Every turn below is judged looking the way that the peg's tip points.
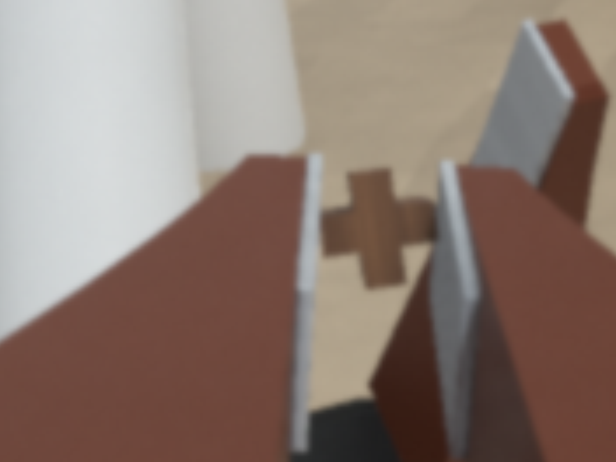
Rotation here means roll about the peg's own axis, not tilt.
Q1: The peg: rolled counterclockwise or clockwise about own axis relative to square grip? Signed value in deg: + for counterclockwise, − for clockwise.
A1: 11.3

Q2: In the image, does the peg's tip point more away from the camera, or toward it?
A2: Away

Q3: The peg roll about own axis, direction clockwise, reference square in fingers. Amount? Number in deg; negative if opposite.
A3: -11.3
